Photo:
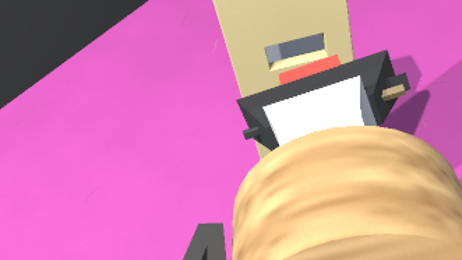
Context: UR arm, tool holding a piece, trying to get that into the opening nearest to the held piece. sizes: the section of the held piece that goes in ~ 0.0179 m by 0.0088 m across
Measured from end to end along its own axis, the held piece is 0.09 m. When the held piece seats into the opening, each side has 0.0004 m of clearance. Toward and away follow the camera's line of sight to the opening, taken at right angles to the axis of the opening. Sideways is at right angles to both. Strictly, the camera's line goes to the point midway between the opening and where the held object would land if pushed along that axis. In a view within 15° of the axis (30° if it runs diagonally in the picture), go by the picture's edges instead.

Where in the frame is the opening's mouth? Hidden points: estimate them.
[296, 52]
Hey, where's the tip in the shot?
[312, 75]
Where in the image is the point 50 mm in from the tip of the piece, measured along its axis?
[335, 177]
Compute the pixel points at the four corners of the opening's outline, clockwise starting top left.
[265, 47], [323, 33], [327, 56], [270, 70]
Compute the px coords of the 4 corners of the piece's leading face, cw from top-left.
[280, 73], [335, 54], [344, 78], [289, 96]
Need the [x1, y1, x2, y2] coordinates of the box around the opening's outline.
[265, 33, 327, 70]
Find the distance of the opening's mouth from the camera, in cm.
18.4 cm
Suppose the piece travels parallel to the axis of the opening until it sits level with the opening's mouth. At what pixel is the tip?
[302, 46]
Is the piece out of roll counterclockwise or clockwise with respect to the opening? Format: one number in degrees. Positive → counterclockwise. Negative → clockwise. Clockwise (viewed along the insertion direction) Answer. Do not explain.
8
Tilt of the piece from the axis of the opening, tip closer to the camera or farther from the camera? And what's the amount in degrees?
Farther, 14 deg
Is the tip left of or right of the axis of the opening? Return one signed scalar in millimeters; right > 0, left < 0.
2
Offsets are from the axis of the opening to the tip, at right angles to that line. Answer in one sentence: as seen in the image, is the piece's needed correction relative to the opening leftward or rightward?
Its needed correction is leftward.
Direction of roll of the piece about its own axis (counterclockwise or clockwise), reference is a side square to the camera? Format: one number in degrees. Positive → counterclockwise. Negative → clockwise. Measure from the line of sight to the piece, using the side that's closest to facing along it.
7
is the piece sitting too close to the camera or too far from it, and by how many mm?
too close to the camera, 1 mm
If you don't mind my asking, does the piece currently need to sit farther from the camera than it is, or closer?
farther
